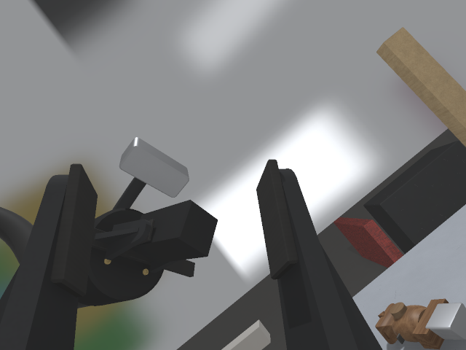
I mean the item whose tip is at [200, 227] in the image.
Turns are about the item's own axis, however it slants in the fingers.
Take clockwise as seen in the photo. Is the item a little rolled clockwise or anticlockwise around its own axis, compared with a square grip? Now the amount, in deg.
Clockwise, 9°
